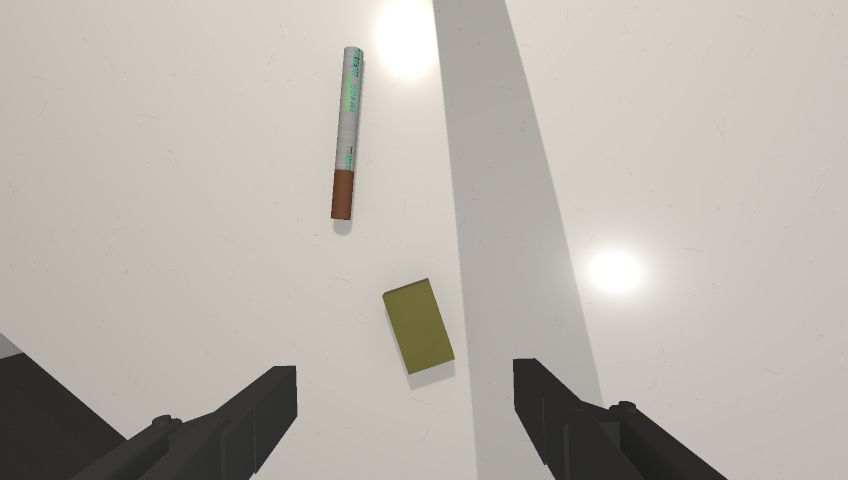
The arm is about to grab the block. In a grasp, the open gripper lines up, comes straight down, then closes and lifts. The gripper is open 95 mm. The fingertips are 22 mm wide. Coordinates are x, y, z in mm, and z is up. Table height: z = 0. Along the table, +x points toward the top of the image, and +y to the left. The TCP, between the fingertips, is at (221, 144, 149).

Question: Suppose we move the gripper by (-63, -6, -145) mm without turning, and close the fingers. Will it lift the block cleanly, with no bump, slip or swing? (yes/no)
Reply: no
